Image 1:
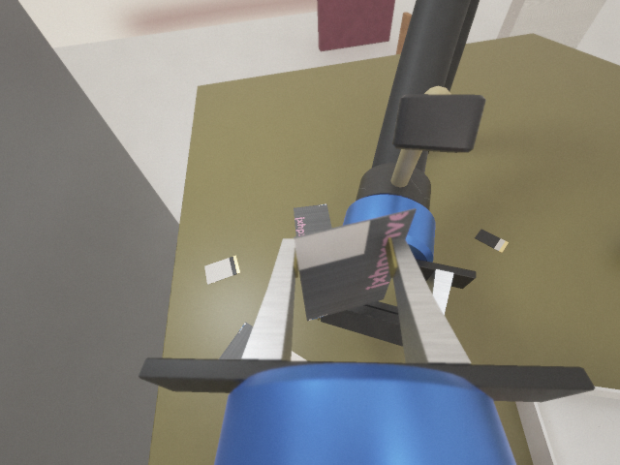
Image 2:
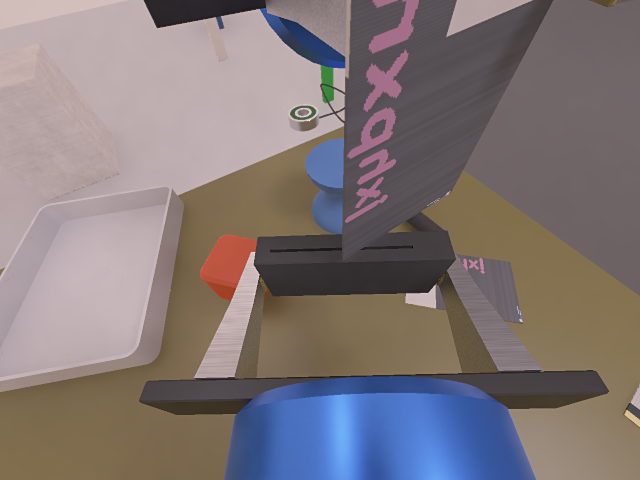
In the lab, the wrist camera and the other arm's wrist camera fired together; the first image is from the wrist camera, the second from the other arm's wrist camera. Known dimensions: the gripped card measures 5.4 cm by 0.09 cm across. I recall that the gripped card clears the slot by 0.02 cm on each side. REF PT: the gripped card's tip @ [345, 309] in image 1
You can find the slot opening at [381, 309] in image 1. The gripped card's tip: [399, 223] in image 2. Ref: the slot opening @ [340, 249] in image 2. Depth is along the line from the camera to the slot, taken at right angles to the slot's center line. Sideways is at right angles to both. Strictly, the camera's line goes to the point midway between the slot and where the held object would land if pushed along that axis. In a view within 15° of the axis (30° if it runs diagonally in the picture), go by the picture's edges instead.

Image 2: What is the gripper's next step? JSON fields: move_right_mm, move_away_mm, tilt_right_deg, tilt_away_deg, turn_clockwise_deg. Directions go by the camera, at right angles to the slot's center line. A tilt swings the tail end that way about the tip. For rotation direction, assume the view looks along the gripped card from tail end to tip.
{"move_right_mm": -20.1, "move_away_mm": -14.1, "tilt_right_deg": 0, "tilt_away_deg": 0, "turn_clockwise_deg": 33}
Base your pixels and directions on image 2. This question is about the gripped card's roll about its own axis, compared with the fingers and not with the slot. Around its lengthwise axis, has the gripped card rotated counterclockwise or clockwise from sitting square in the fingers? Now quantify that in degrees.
counterclockwise, 17 degrees
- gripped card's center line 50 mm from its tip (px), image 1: [350, 269]
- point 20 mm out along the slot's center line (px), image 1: [386, 295]
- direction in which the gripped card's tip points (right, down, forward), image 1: [0.05, 0.65, 0.76]
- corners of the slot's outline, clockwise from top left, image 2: [272, 249], [409, 245], [410, 248], [272, 252]
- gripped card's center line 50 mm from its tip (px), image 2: [443, 94]
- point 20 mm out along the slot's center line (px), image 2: [340, 217]
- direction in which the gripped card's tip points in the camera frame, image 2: [0.06, 0.52, 0.85]
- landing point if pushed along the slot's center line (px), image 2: [398, 228]
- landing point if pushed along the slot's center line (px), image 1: [345, 311]
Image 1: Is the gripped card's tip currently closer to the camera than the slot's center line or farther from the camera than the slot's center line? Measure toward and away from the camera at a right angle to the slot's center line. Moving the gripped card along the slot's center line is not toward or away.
closer
